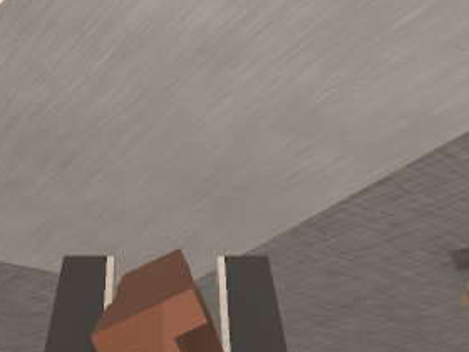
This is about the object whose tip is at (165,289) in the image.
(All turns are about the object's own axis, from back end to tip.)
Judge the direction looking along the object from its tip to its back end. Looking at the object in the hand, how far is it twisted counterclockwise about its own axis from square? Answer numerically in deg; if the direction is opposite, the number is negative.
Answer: -25
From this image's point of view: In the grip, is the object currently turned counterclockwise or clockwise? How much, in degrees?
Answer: Counterclockwise, 25°
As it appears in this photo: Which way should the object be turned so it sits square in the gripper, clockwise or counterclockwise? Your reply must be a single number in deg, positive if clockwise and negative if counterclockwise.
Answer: 25
